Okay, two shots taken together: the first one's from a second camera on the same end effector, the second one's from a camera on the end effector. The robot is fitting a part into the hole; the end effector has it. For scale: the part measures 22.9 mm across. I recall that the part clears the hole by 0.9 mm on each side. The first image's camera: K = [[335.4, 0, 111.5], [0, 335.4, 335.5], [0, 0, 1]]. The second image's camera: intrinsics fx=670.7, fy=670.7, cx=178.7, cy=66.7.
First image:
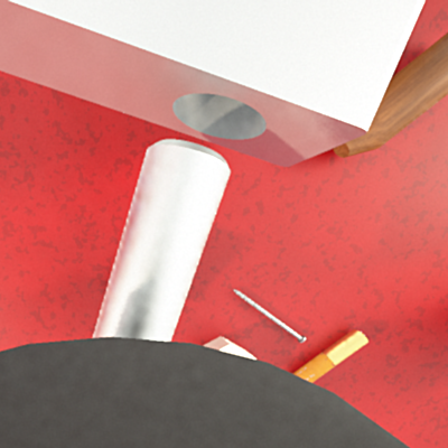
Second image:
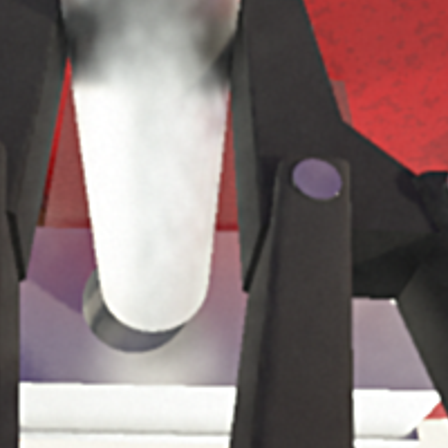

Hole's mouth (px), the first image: (217, 118)
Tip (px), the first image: (190, 154)
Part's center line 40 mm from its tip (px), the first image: (144, 298)
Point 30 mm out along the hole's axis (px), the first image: (179, 233)
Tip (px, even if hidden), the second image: (154, 282)
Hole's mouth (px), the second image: (136, 298)
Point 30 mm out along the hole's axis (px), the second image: (133, 230)
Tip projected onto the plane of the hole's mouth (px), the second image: (154, 303)
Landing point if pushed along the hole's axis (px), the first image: (204, 112)

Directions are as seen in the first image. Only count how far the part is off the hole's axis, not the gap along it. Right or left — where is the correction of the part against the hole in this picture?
Right

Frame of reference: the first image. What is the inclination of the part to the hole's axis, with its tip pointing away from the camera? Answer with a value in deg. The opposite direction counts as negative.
0

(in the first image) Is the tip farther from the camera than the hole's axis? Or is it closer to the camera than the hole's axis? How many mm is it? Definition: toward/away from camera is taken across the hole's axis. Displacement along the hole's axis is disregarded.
Closer, 1.8 mm

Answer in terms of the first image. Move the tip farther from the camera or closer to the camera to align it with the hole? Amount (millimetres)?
Farther, 1.8 mm

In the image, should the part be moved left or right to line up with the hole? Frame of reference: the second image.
Left
